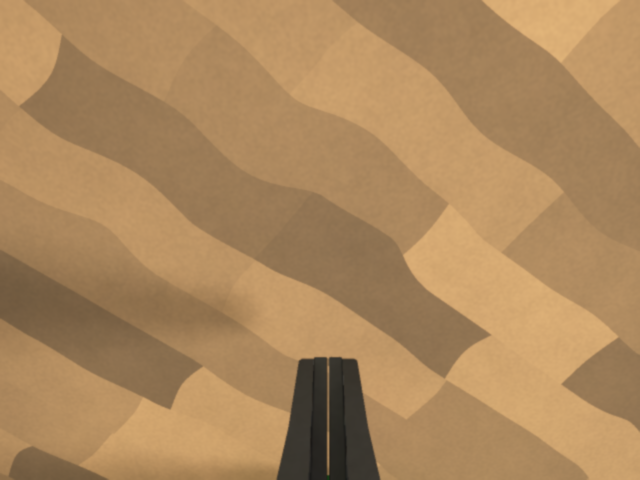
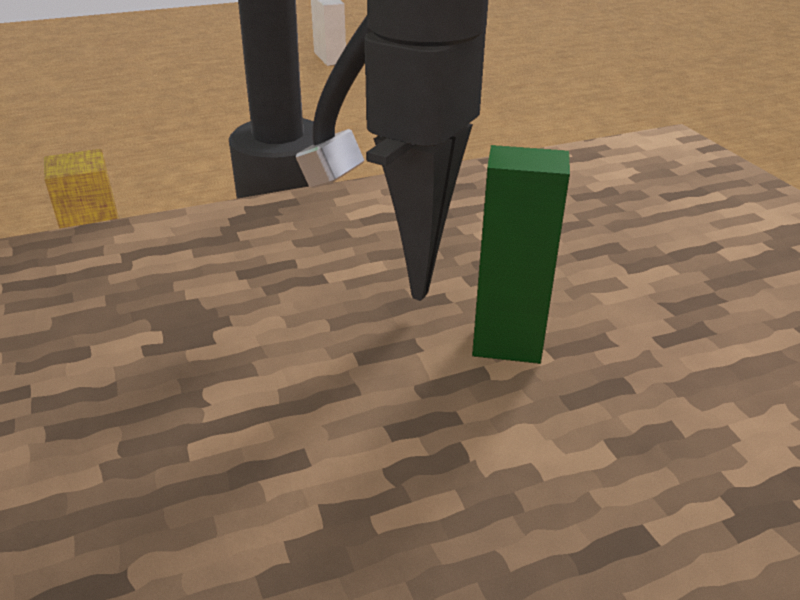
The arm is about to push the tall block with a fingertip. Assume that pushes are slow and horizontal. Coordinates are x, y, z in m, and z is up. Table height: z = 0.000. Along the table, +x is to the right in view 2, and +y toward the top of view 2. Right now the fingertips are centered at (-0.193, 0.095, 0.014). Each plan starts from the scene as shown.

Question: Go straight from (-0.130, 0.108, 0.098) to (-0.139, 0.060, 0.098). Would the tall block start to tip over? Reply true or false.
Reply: true

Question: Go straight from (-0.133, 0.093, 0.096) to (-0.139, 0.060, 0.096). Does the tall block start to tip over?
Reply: Yes.

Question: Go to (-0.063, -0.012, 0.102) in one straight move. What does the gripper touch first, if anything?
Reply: The tall block

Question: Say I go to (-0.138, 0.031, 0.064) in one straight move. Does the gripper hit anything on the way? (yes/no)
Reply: yes
